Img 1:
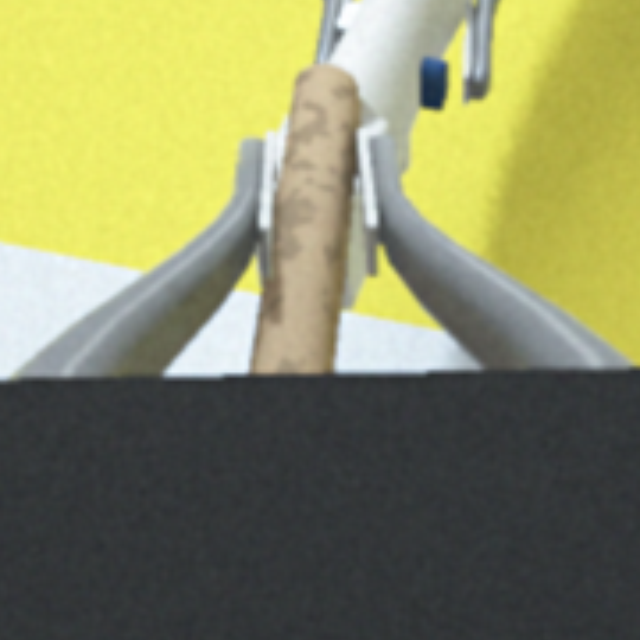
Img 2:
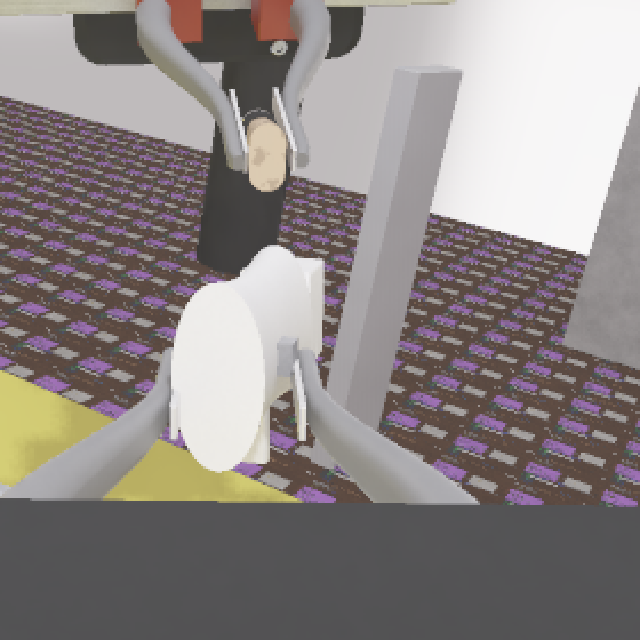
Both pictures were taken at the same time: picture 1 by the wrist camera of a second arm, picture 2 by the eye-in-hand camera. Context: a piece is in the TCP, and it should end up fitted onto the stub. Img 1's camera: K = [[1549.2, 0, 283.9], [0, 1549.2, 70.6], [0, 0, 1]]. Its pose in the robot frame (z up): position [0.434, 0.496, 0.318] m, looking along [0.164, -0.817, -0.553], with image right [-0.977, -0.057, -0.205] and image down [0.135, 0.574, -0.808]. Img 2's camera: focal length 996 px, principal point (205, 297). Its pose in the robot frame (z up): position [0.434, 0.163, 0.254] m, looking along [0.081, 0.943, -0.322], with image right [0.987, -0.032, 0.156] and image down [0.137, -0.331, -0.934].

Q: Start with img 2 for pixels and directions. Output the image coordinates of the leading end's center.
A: (290, 304)

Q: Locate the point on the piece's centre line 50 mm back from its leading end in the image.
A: (230, 365)

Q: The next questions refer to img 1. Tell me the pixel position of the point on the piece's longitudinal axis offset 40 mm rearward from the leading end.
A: (394, 47)

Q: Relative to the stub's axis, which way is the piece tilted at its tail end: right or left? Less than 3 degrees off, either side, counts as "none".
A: right

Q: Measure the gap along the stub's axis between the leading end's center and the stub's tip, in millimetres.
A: 3.1 mm

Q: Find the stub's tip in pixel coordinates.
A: (328, 107)

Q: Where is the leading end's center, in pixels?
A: (300, 254)

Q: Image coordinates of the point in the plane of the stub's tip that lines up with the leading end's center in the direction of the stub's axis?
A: (298, 274)

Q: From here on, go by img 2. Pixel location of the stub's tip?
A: (267, 157)

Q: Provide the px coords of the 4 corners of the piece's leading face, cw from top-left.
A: (259, 256), (324, 259), (322, 353), (258, 349)

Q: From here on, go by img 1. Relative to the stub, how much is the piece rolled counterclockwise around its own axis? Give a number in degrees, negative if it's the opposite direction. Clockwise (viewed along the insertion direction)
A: 2

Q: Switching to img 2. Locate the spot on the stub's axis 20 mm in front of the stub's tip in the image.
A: (270, 164)

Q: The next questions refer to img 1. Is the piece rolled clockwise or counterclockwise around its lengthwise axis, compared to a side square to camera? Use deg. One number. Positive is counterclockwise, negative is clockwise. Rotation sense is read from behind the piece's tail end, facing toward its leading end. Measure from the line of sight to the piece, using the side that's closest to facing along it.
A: -18

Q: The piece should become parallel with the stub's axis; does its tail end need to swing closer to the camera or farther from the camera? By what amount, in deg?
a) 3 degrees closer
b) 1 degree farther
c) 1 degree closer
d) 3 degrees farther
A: d

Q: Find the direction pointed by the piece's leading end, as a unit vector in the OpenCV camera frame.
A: [-0.34, 0.66, -0.67]

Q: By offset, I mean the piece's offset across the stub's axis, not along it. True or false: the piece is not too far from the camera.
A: False

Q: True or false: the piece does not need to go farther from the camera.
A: True

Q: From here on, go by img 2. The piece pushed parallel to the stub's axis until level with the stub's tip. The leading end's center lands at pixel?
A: (290, 301)

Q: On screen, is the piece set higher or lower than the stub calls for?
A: lower

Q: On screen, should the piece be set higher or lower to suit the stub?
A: higher
